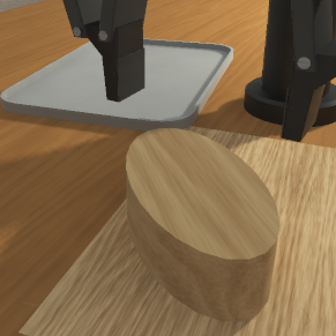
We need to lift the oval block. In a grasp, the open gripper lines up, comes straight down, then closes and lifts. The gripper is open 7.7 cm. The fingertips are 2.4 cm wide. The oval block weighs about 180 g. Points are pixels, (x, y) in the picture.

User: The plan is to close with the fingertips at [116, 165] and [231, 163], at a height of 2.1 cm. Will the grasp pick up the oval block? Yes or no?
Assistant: Yes
